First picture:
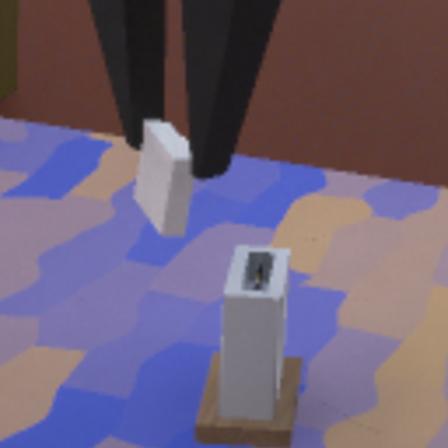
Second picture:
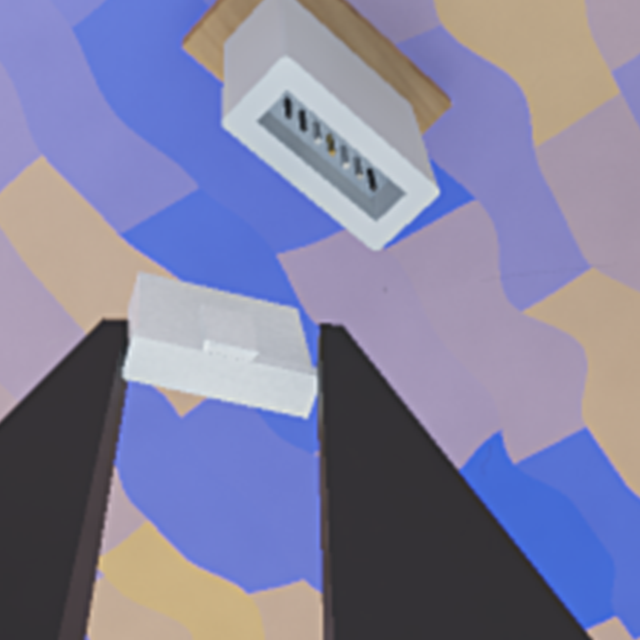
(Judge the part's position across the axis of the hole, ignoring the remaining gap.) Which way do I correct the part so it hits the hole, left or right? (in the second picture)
right
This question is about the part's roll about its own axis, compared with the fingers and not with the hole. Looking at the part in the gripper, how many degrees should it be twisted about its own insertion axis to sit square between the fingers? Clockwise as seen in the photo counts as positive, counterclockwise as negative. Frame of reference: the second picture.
-16°
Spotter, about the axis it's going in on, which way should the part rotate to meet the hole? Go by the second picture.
Clockwise
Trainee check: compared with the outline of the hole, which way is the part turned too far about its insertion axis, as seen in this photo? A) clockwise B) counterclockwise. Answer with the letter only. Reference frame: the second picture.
B
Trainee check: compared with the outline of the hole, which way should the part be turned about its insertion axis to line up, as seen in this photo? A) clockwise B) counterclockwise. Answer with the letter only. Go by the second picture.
A
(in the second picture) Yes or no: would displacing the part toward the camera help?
Yes
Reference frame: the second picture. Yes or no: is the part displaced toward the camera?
No
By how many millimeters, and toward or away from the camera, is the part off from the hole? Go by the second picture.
14.6 mm away from the camera.
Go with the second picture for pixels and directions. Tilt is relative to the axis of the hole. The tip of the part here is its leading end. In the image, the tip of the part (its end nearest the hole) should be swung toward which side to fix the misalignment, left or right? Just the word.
right
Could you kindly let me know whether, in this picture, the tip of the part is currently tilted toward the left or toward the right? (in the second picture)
The tip is tilted toward the left.
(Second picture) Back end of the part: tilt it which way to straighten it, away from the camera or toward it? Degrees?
Away from the camera, 5°
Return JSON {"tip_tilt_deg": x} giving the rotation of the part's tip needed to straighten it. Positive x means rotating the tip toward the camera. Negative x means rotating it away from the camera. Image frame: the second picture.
{"tip_tilt_deg": 5}
